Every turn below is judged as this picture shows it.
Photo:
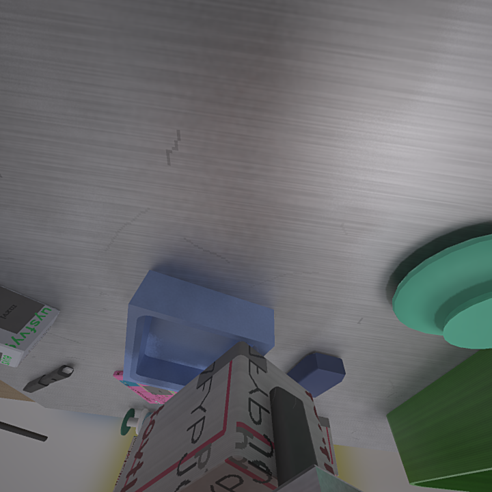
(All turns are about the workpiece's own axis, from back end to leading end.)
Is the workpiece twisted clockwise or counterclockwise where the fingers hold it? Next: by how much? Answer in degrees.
clockwise, 5°
